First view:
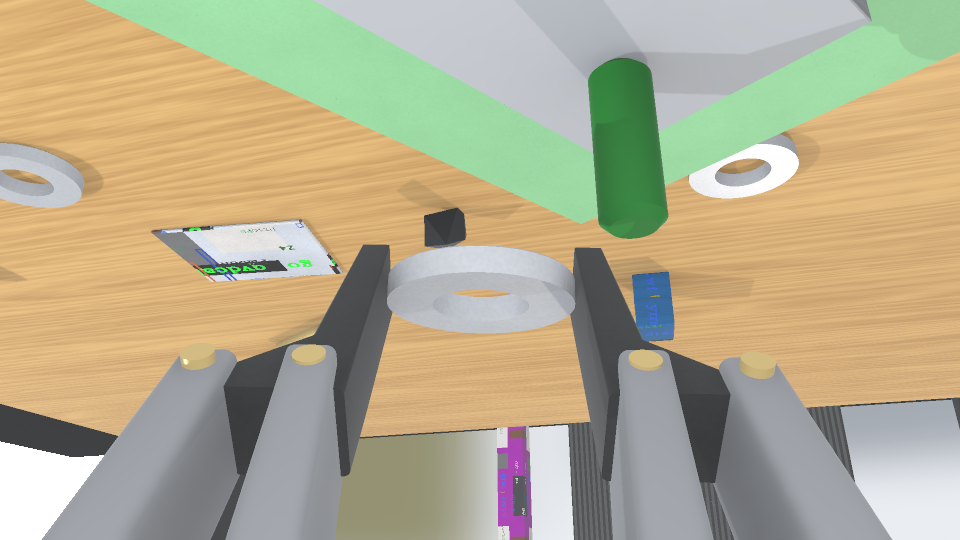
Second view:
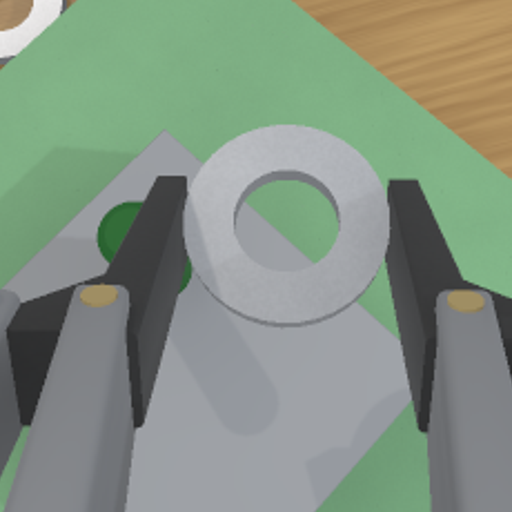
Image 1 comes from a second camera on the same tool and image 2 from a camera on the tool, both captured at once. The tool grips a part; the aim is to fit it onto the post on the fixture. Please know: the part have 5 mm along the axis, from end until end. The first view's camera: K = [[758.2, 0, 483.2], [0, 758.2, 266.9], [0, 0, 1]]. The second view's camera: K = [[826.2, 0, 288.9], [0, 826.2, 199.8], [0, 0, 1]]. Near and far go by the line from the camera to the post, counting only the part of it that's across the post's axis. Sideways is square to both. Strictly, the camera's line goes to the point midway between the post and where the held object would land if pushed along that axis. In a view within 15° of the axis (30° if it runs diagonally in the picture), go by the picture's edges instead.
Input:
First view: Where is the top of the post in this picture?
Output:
[633, 228]
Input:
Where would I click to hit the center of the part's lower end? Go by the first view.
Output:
[481, 281]
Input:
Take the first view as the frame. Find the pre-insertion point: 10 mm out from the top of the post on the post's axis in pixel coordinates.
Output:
[638, 274]
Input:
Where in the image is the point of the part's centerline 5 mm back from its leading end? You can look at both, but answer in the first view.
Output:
[480, 306]
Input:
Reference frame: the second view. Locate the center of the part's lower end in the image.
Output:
[286, 228]
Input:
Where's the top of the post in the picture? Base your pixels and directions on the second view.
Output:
[130, 232]
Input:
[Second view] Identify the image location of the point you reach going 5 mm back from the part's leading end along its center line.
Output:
[286, 219]
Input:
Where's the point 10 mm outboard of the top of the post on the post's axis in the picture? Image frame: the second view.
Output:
[118, 218]
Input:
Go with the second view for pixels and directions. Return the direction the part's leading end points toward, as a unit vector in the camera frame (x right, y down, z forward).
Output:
[0.00, 0.32, 0.95]
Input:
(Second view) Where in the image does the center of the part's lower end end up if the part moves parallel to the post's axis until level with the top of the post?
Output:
[288, 244]
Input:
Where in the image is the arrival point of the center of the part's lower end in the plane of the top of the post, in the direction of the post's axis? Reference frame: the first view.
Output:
[481, 224]
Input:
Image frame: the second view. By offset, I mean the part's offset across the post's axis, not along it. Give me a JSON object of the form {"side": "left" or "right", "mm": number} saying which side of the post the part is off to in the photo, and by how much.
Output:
{"side": "right", "mm": 26}
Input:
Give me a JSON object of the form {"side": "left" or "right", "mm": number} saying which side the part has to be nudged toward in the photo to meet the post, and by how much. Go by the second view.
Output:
{"side": "left", "mm": 26}
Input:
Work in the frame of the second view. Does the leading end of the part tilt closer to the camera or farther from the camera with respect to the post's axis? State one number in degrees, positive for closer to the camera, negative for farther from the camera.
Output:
1
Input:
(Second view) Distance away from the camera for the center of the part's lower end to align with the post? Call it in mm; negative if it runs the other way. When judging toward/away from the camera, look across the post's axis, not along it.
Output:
16
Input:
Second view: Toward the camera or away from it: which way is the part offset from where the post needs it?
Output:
Toward
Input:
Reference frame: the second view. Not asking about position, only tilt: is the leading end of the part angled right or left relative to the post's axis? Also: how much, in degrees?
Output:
2° left
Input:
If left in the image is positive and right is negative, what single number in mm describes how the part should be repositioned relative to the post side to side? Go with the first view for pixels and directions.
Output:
-30 mm
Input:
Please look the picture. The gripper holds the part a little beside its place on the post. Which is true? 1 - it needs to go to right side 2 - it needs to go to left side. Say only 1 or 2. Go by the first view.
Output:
1
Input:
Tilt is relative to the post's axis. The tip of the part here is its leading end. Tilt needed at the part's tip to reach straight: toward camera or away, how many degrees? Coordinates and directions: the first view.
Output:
Away, 2°
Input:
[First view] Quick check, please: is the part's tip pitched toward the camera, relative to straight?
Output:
Yes
